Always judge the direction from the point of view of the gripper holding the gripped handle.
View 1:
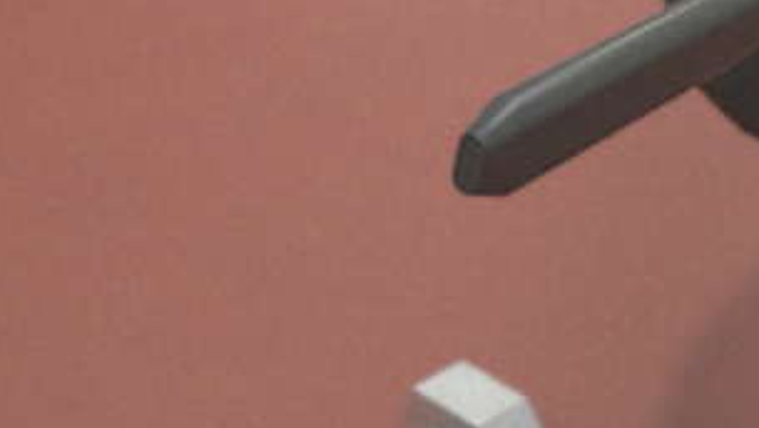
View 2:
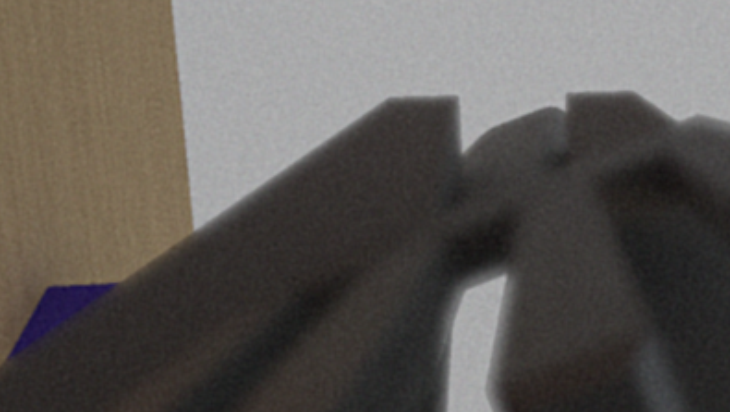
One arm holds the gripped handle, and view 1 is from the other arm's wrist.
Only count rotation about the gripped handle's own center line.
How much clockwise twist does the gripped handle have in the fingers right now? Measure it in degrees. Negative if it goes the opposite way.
-20
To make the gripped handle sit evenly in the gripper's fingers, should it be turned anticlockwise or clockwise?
clockwise
